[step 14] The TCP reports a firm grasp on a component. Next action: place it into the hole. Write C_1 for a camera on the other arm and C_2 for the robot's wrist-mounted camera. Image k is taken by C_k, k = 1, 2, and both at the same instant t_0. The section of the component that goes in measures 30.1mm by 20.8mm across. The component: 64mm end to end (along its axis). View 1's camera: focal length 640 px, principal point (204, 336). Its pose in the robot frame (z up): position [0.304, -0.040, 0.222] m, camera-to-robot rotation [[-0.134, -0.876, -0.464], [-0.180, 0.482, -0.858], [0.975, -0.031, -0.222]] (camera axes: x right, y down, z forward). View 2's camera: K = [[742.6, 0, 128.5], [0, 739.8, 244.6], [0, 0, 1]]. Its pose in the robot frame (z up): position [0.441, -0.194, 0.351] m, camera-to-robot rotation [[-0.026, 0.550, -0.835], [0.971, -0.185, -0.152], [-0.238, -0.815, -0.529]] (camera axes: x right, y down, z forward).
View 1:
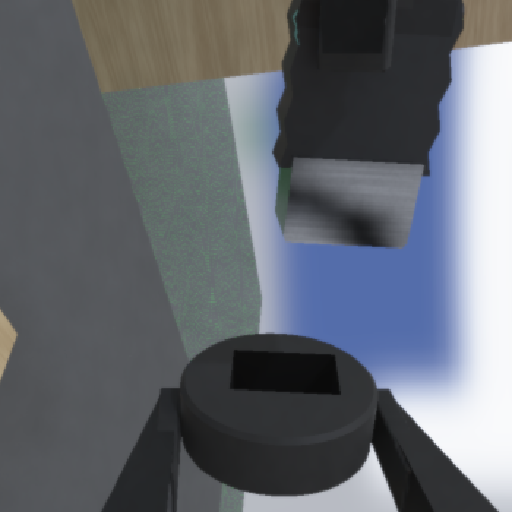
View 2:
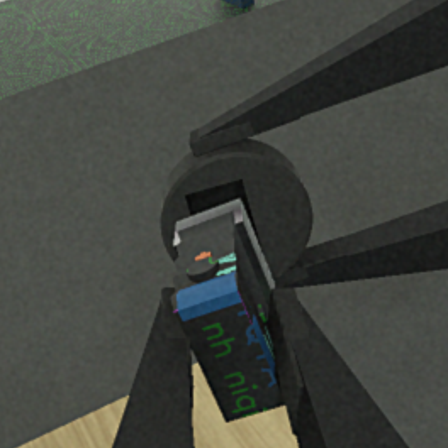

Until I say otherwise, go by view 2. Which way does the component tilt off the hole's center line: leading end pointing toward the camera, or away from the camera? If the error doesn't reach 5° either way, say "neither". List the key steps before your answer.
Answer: Leading end at (225, 250)
50 mm back along its center line: (229, 329)
If it were straight, that would be at (238, 337)
The difference has a component of 9.3 px toward the camera
At about 3.35 px/mm, that's 9.3 / 3.35 = 2.8 mm
Its rear end leans asin(2.8 / 50) = 3° that way, so its leading end points away from the camera
=> neither
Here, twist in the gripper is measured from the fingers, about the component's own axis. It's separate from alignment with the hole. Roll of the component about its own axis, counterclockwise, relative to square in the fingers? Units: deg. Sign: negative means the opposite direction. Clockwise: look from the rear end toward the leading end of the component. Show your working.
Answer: Across its leading end, its midline runs from (196, 260) to (255, 239)
Square in the fingers, that would run from (193, 249) to (257, 251)
So it's rolled about 23° counterclockwise
=> 23
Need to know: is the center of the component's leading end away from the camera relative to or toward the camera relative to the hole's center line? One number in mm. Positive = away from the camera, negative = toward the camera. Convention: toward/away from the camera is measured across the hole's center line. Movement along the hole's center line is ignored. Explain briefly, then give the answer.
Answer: View 2: leading end at (225, 250), hole at (224, 224)
View 1: leading end at (336, 231), hole at (284, 371)
Let g be the gap along the axis, d the offset away from view 2's camera, and s the offset to the right in view 2
s ≈ -0.8 mm
In view 2 it looks 8.2 mm out along the axis: 0.41 g + 0.91 d = 8.2
In view 1 it looks 36.7 mm out along the axis: 0.84 g + 0.04 d - 0.54 s = 36.7
Solving: g = 43.7 mm, d = -10.7 mm
=> -10.7
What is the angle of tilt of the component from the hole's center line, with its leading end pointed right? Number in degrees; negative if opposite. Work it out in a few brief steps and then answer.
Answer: Leading end at (225, 250)
50 mm back along its center line: (229, 329)
If it were straight, that would be at (238, 337)
The difference has a component of 7.4 px left
At about 4.0 px/mm, that's 7.4 / 4.0 = 1.8 mm
Its rear end leans asin(1.8 / 50) = 2° that way, so its leading end points right
=> 2
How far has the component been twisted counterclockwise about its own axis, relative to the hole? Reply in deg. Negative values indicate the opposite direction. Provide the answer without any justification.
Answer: 6
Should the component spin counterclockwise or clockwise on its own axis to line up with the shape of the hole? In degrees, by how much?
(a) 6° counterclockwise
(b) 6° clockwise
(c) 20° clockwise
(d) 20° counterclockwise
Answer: b
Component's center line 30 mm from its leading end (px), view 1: (356, 109)
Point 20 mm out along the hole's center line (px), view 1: (288, 310)
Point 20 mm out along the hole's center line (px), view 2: (227, 247)
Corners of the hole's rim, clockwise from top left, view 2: (184, 195), (242, 178), (262, 252), (207, 266)
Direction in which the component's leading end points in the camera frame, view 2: [0.10, -0.39, 0.92]
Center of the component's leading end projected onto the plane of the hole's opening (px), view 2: (217, 198)
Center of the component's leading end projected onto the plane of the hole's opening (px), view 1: (321, 374)
